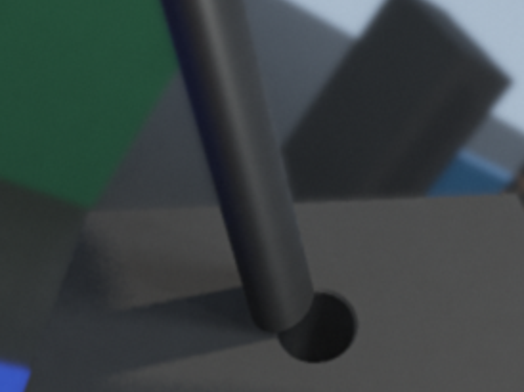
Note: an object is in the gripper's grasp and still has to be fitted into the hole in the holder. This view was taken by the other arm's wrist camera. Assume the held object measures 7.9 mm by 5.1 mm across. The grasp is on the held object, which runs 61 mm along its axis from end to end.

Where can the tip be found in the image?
(282, 300)
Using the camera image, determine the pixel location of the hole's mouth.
(315, 323)
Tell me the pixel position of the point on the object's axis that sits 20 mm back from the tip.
(221, 70)
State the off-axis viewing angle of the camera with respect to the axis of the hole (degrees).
52°
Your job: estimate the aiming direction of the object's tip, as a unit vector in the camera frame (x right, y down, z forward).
[0.17, 0.83, 0.53]
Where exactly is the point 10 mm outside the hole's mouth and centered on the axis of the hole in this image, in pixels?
(310, 214)
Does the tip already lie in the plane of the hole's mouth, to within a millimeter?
yes
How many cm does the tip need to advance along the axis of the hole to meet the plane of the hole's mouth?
0.06 cm
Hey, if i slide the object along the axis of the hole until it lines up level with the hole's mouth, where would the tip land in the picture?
(282, 306)
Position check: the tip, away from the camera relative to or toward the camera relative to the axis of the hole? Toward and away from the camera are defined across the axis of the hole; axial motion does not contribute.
away
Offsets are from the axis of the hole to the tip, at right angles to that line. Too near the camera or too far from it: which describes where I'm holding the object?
Too far from it.
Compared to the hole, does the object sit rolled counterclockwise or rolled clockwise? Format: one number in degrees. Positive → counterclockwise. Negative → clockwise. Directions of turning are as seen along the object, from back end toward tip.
-8
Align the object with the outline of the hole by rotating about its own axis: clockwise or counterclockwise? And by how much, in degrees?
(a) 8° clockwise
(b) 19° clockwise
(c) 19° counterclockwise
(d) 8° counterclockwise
d
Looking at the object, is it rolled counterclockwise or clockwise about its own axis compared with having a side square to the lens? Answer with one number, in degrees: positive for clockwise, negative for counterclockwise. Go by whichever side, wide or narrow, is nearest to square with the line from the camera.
17
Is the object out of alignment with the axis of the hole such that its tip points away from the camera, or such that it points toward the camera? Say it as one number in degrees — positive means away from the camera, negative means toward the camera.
0
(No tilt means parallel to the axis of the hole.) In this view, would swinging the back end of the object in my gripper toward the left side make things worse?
Yes
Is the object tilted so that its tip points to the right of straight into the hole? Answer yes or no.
yes
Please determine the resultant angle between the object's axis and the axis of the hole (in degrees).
9°
